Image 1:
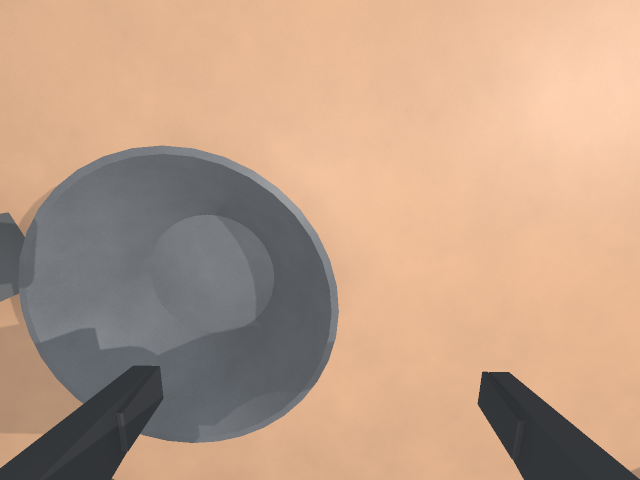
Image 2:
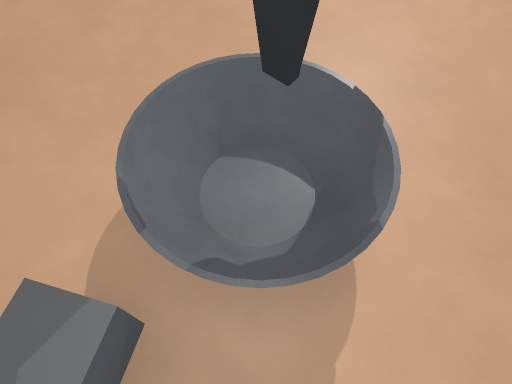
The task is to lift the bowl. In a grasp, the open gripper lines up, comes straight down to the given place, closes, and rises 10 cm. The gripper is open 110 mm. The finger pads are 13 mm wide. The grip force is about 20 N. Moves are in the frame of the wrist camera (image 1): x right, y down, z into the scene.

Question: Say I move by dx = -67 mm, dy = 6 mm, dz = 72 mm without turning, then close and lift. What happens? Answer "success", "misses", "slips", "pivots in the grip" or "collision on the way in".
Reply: collision on the way in

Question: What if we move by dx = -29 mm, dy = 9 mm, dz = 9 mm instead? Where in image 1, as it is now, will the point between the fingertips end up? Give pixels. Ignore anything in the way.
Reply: [241, 398]

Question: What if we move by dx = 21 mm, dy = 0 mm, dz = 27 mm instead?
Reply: [368, 357]

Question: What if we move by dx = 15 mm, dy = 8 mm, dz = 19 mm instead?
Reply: [357, 385]

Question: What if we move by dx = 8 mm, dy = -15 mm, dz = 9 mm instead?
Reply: [342, 334]

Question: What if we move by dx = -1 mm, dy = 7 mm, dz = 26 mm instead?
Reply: [317, 375]

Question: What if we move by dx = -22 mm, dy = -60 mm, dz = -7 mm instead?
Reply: [254, 210]

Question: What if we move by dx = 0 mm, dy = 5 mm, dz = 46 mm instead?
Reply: [320, 355]
